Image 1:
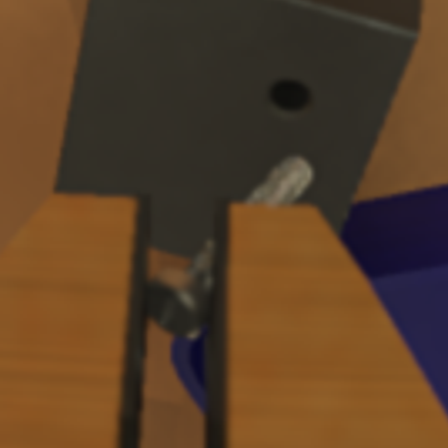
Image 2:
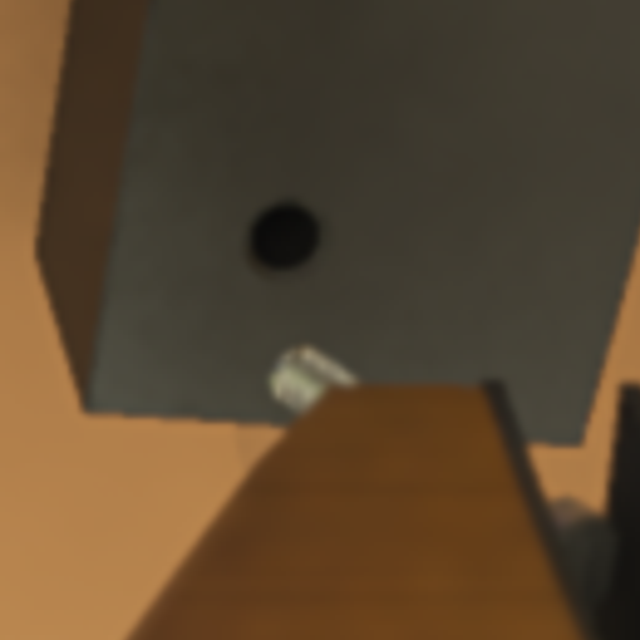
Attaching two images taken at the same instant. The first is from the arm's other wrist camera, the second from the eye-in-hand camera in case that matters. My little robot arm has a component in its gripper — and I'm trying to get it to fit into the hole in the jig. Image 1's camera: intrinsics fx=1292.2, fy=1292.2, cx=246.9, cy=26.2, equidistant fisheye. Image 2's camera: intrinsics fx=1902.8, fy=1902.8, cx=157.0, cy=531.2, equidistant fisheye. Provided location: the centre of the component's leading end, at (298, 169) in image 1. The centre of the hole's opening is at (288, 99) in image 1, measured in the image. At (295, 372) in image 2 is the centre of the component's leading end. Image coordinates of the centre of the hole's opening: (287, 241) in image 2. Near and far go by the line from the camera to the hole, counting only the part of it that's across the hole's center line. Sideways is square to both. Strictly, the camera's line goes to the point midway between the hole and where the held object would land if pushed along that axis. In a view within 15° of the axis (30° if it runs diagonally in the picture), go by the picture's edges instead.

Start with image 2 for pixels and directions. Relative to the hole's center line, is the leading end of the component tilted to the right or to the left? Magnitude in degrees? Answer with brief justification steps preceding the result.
Leading end at (295, 372)
20 mm back along its center line: (556, 562)
If it were straight, that would be at (408, 582)
The difference has a component of 140.0 px to the right
At about 23.62 px/mm, that's 140.0 / 23.62 = 5.9 mm
Its tail end leans asin(5.9 / 20) = 17° that way, so its leading end points to the left
=> 17° left
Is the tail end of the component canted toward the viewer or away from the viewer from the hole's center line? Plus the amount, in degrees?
12° away
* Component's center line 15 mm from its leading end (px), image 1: (211, 266)
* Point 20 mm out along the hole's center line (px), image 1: (255, 241)
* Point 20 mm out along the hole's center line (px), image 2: (387, 400)
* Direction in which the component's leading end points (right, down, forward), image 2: [-0.51, -0.47, 0.72]
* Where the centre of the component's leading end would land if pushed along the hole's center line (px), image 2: (243, 278)
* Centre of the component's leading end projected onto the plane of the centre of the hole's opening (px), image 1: (315, 86)
